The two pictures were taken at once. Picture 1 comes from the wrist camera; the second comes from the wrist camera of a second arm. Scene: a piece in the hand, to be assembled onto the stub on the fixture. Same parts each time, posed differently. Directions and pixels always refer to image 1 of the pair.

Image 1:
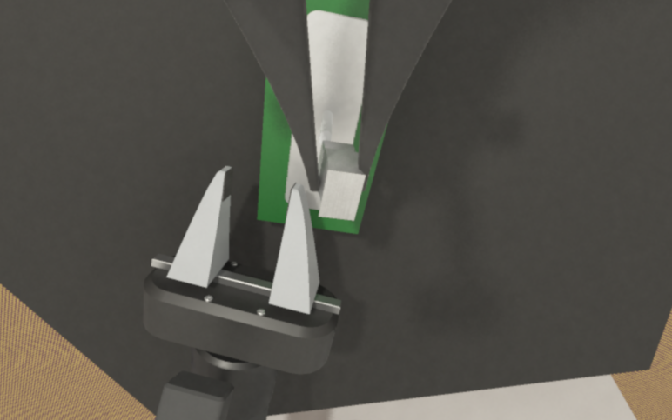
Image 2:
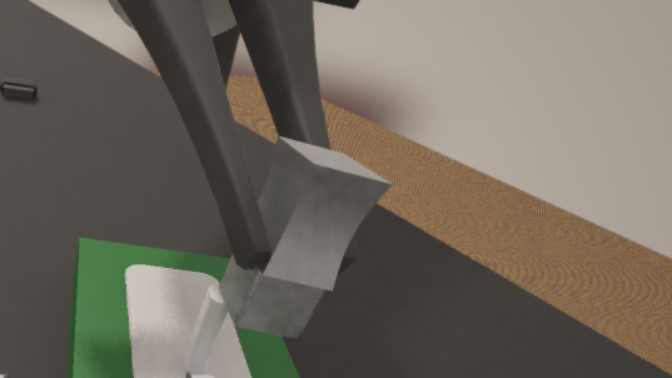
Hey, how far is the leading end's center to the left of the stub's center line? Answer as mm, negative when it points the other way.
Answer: -5.8
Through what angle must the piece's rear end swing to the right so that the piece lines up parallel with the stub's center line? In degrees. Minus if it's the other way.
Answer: -5
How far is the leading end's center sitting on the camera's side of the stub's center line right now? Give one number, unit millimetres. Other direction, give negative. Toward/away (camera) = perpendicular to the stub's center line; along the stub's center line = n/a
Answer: -10.8
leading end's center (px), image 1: (334, 159)
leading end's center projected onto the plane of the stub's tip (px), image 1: (335, 157)

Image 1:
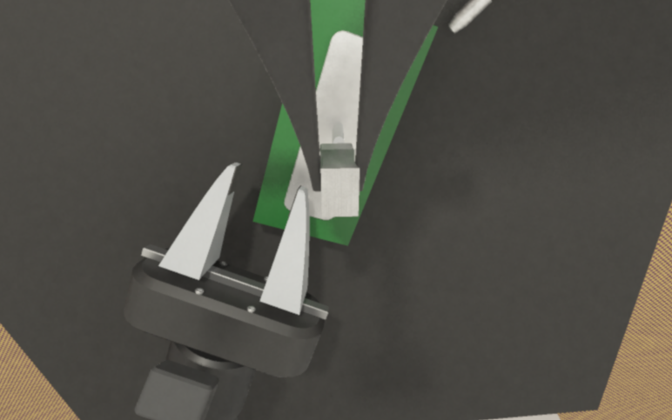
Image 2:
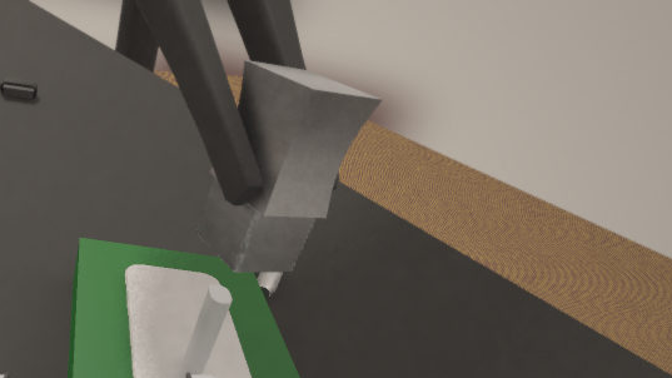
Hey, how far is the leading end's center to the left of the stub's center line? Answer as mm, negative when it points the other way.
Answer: 1.3
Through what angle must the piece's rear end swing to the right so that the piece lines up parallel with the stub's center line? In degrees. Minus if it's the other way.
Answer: -2
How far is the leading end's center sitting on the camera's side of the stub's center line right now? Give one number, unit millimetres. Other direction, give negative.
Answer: -3.6
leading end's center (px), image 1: (336, 161)
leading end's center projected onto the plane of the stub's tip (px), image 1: (336, 150)

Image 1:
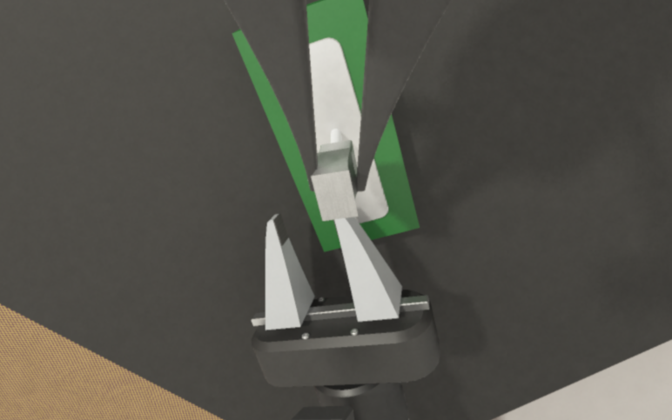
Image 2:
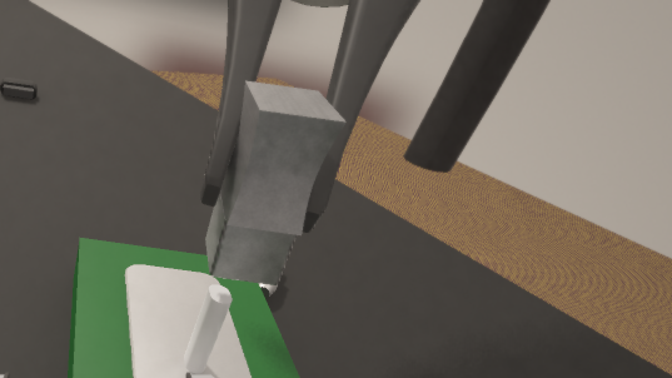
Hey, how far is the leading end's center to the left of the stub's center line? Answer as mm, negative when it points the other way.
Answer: -1.7
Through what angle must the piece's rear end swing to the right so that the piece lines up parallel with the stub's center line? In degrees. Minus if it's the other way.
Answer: 3
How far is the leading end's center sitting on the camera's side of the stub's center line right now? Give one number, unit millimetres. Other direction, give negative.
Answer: 0.6
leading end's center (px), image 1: (339, 159)
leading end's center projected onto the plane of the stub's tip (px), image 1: (339, 151)

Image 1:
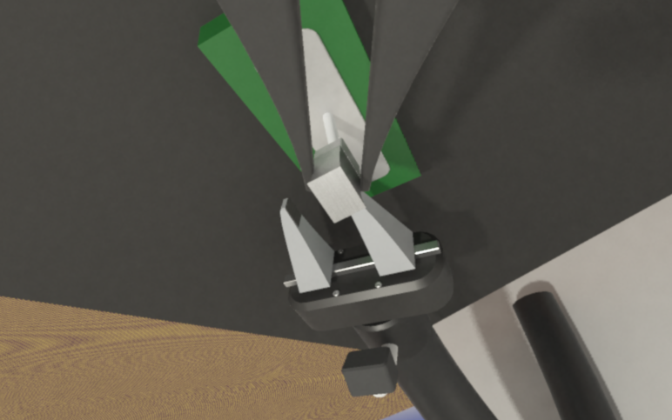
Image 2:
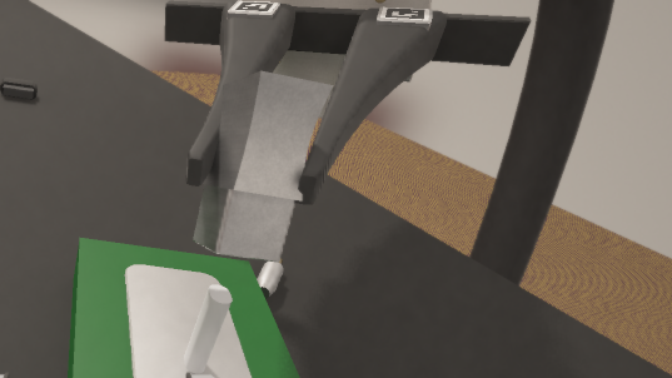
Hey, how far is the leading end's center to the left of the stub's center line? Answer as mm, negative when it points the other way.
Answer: 0.5
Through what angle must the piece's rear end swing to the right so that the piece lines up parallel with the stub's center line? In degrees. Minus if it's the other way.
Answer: 5
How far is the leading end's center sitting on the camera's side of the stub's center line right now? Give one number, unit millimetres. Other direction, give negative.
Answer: 1.8
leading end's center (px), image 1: (337, 159)
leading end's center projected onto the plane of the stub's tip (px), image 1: (333, 144)

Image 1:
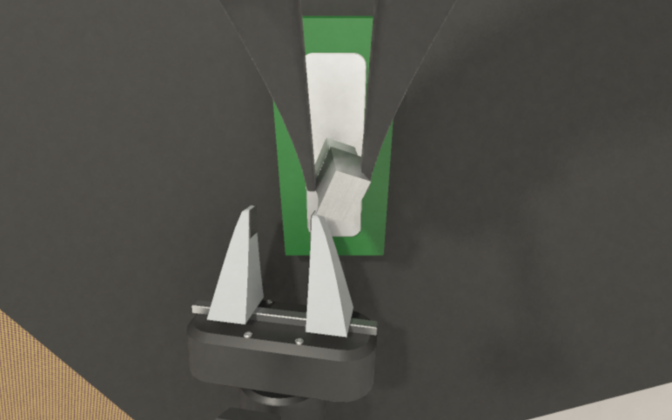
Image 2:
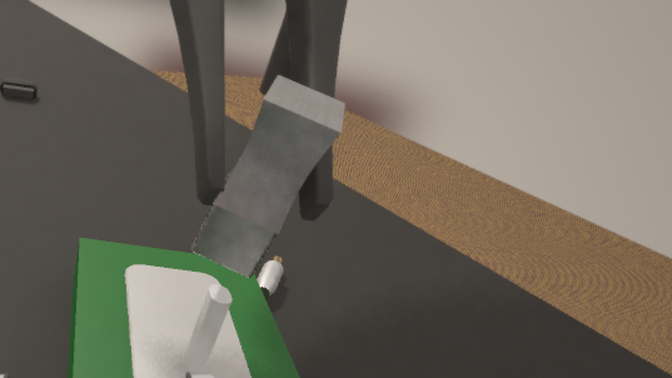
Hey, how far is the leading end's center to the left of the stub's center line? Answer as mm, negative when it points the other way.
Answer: 0.3
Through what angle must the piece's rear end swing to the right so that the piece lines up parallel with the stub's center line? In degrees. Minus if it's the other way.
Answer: -6
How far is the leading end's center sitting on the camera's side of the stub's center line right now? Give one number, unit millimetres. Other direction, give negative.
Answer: 6.6
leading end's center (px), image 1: (334, 158)
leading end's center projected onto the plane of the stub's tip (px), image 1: (334, 151)
